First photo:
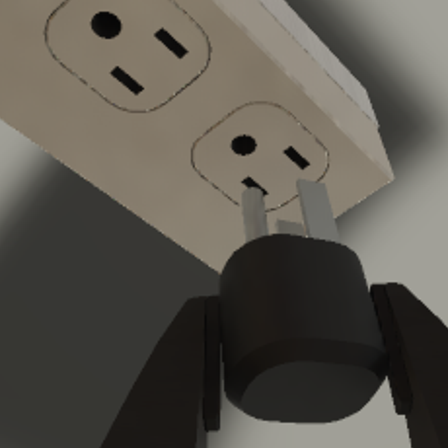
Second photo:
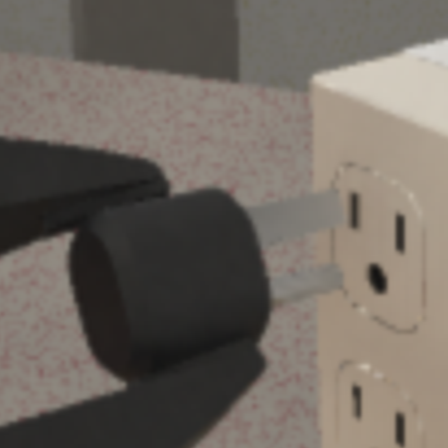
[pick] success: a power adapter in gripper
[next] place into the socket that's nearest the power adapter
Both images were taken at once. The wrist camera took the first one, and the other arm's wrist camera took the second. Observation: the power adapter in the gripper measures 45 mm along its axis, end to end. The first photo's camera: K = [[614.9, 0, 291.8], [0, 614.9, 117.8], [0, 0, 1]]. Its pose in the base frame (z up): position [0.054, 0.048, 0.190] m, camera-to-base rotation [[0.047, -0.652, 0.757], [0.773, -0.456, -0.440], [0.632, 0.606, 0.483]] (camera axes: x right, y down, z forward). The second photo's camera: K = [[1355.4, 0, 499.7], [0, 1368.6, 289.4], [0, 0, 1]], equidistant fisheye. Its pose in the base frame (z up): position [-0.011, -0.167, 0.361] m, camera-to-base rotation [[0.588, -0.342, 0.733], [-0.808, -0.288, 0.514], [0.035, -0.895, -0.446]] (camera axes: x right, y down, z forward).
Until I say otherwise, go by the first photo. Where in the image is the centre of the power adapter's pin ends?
(277, 198)
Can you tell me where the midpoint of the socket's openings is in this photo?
(261, 160)
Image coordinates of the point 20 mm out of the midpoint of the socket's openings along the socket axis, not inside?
(266, 221)
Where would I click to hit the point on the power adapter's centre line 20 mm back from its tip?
(289, 271)
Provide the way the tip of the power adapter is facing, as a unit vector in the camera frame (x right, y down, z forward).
[-0.14, -0.60, 0.79]
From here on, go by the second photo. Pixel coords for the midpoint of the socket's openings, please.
(377, 248)
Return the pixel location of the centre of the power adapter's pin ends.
(328, 242)
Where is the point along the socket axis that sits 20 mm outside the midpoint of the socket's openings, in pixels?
(285, 280)
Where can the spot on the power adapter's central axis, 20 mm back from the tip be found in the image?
(231, 267)
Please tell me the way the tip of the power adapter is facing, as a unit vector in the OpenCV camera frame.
[0.72, -0.22, 0.66]
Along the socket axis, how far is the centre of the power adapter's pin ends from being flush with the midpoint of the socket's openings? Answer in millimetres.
10.3 mm
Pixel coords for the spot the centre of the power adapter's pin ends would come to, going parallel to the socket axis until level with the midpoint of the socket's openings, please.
(375, 226)
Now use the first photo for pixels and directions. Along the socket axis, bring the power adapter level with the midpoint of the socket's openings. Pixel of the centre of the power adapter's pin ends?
(274, 169)
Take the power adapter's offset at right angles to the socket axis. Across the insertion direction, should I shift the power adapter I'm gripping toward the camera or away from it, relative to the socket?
I should shift it toward the camera.
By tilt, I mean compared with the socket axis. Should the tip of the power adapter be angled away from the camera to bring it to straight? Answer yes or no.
yes
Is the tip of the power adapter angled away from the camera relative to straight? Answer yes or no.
no
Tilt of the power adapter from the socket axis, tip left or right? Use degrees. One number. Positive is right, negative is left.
-3
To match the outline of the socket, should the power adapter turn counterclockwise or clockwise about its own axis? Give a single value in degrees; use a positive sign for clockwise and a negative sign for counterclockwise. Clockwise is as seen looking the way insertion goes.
29
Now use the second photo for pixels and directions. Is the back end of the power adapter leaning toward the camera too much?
Yes
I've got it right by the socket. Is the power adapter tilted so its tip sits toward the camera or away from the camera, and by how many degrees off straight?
Tip away from the camera, 2°
